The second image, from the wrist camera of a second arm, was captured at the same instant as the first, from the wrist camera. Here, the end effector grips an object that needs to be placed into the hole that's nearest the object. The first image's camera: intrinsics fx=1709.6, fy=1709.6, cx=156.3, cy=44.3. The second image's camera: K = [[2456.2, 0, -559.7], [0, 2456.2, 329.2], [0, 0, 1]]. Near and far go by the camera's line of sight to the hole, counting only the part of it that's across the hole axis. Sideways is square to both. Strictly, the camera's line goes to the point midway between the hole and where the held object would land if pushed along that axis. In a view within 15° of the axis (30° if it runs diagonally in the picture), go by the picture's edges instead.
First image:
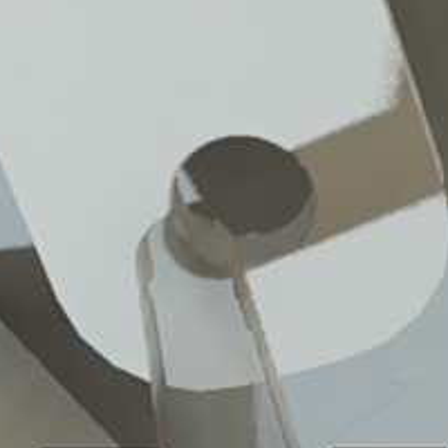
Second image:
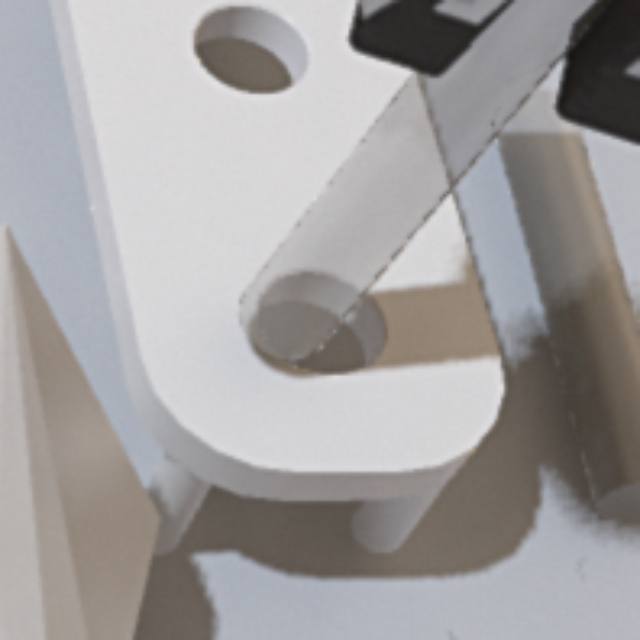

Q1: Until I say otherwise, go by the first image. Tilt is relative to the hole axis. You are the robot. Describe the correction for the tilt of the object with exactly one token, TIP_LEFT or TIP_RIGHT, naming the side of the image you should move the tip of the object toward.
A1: TIP_RIGHT
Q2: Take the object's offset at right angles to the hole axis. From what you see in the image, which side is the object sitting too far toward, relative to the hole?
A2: The left
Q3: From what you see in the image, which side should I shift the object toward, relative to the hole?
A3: The right
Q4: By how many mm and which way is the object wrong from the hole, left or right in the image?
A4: 4 mm left
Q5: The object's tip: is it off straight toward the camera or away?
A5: Away, by 8°.
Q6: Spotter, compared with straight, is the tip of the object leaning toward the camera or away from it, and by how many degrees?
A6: Away from the camera, 8°
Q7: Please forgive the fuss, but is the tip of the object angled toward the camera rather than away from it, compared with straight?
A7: No
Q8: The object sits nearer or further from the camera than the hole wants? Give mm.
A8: Further, 4 mm.
